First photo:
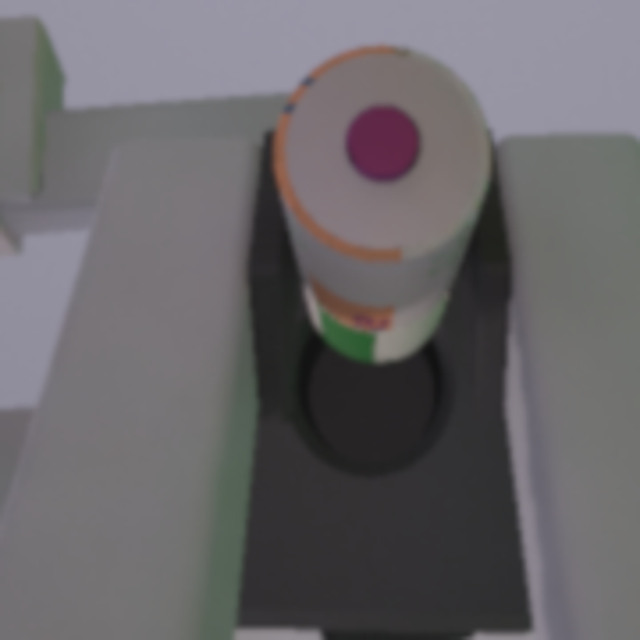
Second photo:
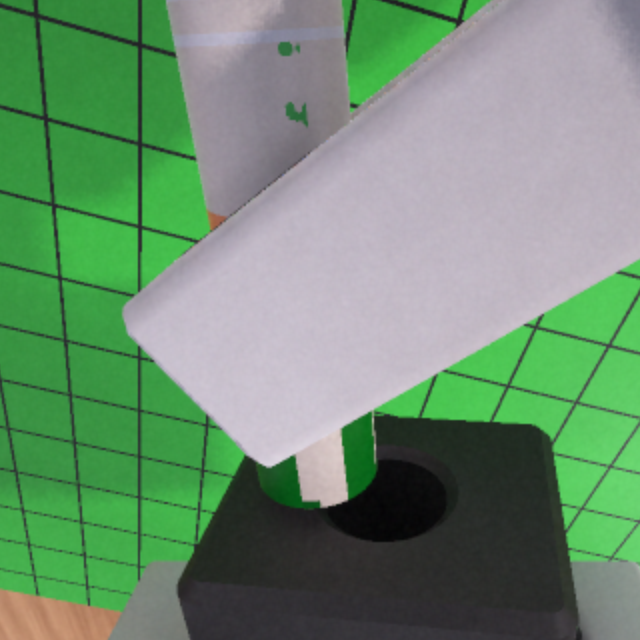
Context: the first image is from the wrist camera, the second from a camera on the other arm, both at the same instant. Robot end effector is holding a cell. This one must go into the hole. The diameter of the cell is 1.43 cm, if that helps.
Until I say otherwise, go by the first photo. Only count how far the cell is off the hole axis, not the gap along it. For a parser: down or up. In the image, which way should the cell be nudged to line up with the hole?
down
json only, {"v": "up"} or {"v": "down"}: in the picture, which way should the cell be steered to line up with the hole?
{"v": "down"}
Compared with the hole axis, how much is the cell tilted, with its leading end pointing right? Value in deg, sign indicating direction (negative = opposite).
-1
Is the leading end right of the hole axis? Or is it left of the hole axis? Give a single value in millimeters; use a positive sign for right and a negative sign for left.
1
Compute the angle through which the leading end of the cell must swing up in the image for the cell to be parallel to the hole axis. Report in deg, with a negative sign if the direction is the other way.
2
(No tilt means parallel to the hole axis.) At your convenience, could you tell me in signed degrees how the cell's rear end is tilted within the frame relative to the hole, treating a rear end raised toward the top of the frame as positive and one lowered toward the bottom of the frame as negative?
+2°
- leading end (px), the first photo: (376, 286)
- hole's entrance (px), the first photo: (369, 376)
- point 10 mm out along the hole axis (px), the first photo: (368, 368)
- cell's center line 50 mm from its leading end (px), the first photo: (383, 146)
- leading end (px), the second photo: (318, 471)
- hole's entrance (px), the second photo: (385, 488)
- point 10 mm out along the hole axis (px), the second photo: (383, 420)
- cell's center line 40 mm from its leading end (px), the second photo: (271, 120)
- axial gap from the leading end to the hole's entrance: 1 mm
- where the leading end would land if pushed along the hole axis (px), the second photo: (319, 481)
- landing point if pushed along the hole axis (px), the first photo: (376, 288)
